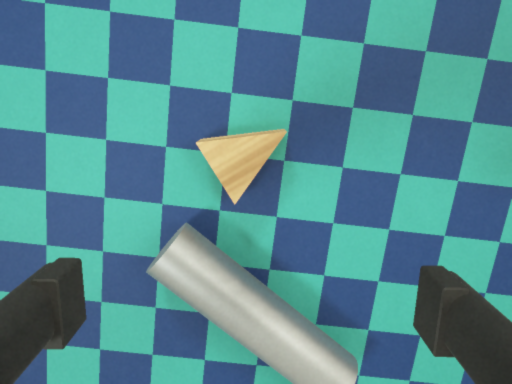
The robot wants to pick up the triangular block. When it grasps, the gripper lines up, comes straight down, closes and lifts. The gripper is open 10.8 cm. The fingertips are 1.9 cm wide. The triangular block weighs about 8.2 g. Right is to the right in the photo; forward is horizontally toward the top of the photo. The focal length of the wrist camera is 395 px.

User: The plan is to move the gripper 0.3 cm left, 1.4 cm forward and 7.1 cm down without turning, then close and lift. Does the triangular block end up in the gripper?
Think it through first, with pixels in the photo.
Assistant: Open fingertips: (135, 194) and (355, 199)
Their height above the table: 2.4 cm
Way in: clear.
Between the pads: nothing. They close 0.6 cm short of it.
Answer: No
